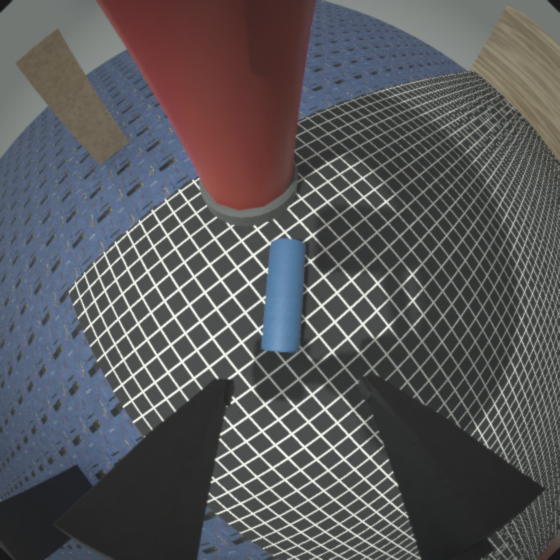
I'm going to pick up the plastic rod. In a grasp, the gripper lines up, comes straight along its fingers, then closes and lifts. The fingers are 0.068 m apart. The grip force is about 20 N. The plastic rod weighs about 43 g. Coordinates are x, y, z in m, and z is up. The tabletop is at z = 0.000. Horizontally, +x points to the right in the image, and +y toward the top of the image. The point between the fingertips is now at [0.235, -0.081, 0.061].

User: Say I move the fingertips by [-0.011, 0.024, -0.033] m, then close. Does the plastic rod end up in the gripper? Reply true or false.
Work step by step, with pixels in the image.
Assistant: Open fingertips: [227, 339] and [327, 339]
Their height above the table: 0.027 m
Way in: clear.
The fingers overlap it by 0.002 m from their tips.
They meet a corner or a slope.
That's too steep for friction to hold.
Answer: false
